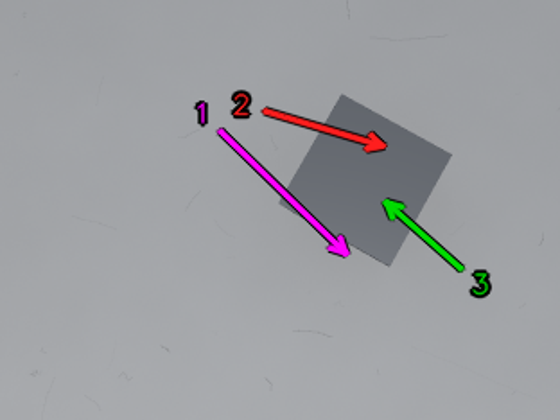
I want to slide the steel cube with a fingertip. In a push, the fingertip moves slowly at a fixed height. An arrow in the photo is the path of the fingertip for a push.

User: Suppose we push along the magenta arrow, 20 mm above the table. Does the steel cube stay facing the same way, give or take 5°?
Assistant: No
